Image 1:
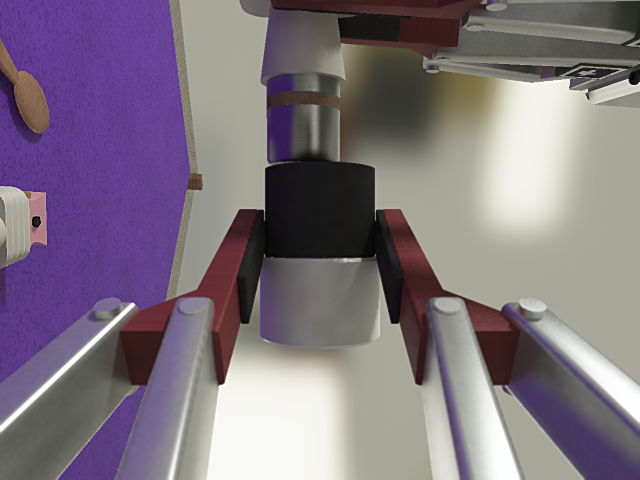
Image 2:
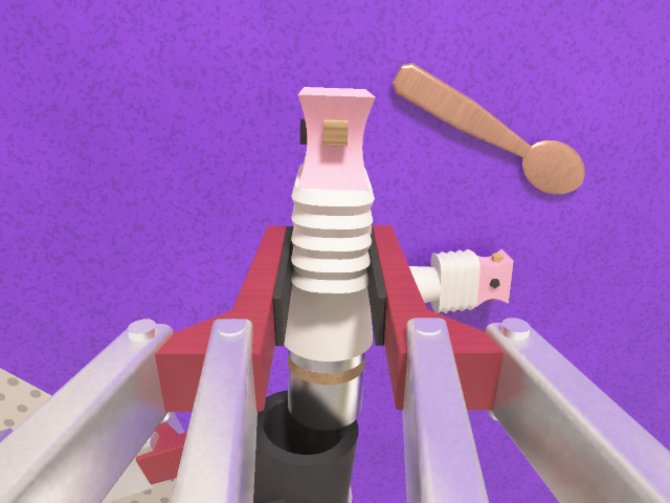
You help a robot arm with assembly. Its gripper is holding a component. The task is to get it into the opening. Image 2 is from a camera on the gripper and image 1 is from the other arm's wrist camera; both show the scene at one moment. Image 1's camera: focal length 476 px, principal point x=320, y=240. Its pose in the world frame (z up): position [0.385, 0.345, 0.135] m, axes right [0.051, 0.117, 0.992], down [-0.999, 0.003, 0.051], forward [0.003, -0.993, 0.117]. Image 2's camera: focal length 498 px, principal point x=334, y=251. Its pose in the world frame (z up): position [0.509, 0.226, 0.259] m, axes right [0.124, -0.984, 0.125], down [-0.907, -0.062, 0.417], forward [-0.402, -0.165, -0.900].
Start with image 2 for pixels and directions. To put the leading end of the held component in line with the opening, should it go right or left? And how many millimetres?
Left, 5 mm
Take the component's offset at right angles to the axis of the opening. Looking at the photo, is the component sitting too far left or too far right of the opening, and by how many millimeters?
Too far right, 5 mm
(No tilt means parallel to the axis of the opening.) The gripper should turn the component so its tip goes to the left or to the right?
So the tip goes to the left.
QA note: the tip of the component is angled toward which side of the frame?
Right
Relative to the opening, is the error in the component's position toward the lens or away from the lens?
Away from the lens
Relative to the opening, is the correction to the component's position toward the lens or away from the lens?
Toward the lens
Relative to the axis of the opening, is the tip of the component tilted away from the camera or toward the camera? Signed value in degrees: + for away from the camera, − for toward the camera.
0.4
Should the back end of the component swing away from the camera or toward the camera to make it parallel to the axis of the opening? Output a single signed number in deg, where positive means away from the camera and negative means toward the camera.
0.4
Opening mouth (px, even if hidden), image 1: x=320, y=170
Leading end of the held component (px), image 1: x=303, y=164
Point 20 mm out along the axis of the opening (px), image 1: x=320, y=100
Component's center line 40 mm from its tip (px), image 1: x=303, y=26
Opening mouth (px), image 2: x=304, y=423
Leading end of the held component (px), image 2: x=325, y=406
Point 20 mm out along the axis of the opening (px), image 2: x=311, y=364
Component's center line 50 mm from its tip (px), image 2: x=330, y=247
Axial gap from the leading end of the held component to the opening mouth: 3 mm
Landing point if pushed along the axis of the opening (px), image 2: x=324, y=413
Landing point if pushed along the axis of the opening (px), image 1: x=303, y=172
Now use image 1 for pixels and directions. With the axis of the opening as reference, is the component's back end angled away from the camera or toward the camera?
Toward
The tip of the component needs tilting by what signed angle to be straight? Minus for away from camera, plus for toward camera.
+4.8°
